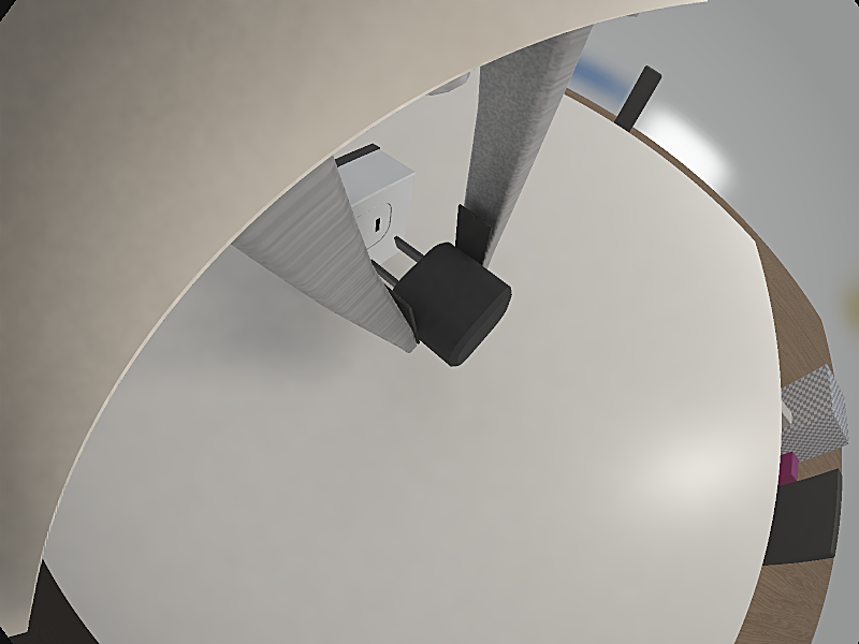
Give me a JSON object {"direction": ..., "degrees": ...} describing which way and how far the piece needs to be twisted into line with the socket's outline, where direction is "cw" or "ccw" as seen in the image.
{"direction": "cw", "degrees": 16}
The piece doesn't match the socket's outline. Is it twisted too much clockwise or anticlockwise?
anticlockwise
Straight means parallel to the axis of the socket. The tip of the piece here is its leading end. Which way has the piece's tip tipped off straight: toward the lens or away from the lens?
Away from the lens, by 4°.
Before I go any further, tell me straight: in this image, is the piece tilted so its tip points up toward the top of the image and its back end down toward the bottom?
No
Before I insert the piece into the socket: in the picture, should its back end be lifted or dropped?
Dropped
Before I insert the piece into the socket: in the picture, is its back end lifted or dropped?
Lifted
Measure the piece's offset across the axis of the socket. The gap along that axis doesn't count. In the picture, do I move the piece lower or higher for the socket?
Move it higher in the picture.
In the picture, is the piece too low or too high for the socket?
It's too low in the picture.
